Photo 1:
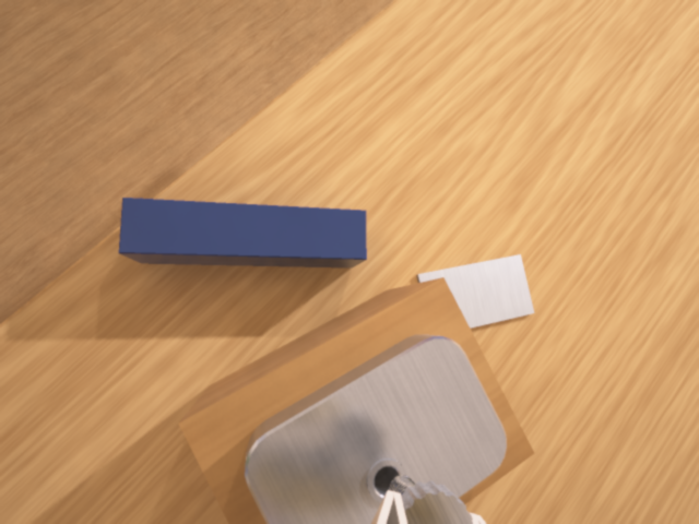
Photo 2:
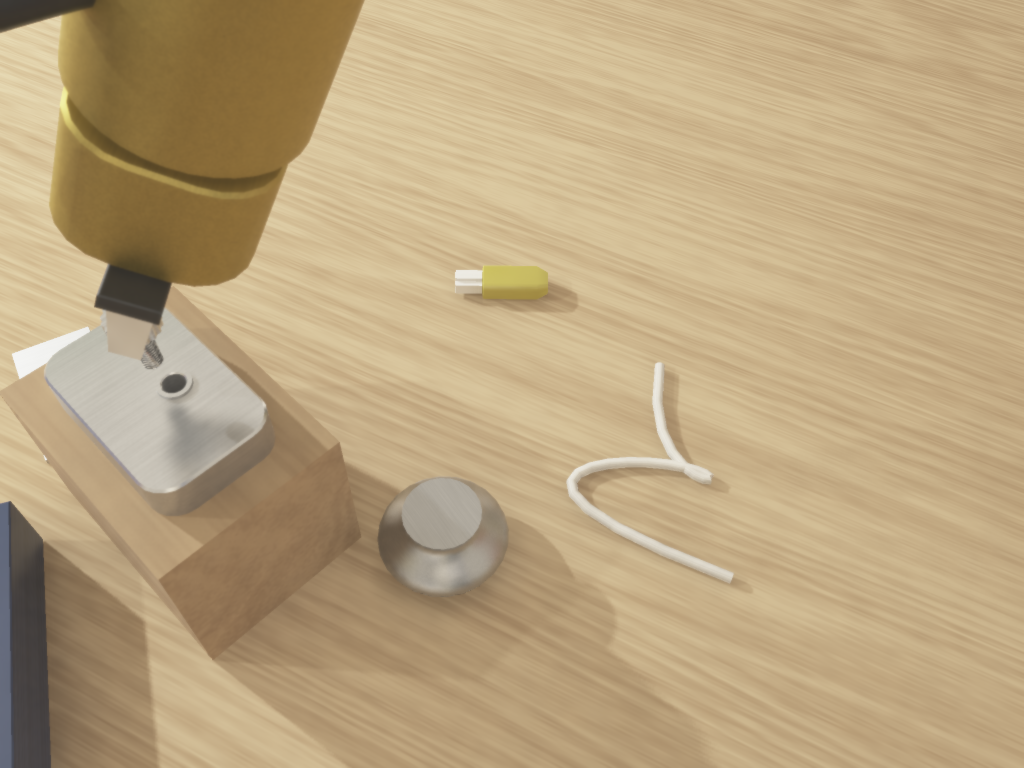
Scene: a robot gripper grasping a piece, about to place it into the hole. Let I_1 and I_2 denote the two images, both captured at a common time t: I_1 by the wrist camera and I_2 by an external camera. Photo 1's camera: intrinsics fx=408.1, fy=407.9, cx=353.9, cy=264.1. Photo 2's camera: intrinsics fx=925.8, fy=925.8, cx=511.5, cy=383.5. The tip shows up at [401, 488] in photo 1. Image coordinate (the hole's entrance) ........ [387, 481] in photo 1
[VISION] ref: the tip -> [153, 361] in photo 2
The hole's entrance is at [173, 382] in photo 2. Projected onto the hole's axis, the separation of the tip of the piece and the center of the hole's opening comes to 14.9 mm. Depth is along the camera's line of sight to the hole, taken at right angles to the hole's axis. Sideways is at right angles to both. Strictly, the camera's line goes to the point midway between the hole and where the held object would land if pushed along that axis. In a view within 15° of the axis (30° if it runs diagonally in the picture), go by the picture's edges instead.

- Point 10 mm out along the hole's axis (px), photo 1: [397, 494]
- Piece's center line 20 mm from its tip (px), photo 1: [424, 519]
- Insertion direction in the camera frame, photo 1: [-0.22, 0.13, 0.97]
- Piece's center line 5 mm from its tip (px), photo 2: [149, 353]
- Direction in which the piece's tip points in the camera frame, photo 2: [-0.03, 0.55, 0.83]
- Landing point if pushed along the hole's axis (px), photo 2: [164, 385]
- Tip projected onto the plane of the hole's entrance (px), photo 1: [387, 470]
